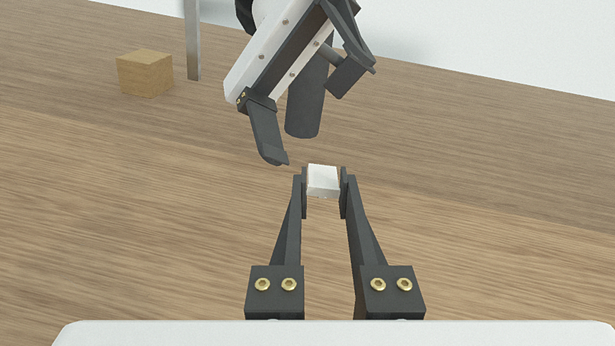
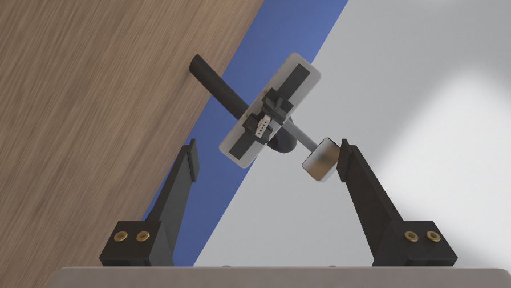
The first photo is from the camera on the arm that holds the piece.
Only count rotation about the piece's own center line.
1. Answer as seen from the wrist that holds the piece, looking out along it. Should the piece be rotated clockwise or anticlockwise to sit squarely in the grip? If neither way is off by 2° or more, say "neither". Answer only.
Anticlockwise
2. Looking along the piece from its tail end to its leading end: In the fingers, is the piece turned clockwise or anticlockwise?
Clockwise
